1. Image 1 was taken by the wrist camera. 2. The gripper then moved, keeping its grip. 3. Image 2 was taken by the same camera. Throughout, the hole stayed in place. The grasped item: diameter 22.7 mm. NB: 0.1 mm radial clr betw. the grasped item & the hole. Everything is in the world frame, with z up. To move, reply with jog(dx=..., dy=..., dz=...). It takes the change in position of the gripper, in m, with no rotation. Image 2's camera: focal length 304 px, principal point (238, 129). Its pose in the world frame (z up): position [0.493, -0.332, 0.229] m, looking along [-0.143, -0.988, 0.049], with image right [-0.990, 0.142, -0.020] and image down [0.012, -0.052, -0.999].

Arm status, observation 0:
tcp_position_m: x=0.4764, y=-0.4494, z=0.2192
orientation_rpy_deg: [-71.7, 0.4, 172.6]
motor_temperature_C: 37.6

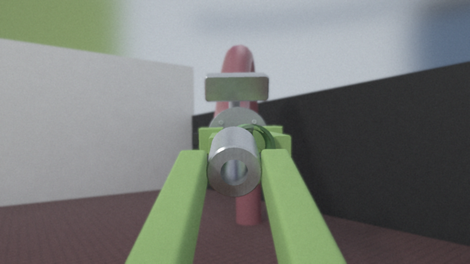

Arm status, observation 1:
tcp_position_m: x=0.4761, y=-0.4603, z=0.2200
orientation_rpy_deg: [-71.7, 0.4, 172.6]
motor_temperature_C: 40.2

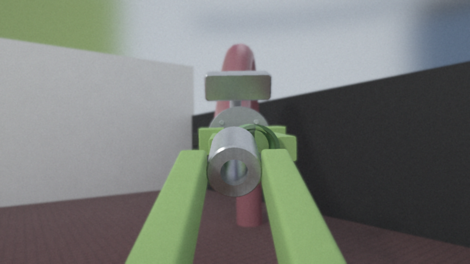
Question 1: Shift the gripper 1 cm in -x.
jog(dx=-0.0100, dy=0.0000, dz=0.0000)
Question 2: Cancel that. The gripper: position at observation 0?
x=0.4764, y=-0.4494, z=0.2192
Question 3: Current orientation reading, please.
[-71.7, 0.4, 172.6]
